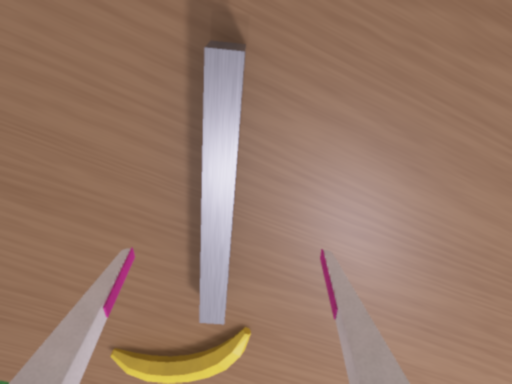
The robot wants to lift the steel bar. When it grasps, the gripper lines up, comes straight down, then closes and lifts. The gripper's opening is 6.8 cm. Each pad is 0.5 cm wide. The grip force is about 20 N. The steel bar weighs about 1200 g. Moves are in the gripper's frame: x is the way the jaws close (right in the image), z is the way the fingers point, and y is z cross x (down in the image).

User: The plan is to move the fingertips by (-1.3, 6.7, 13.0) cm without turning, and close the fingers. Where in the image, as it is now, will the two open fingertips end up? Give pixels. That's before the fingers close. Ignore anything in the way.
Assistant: (183, 207) and (269, 208)

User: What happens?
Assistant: It's held firmly, and lifts cleanly.
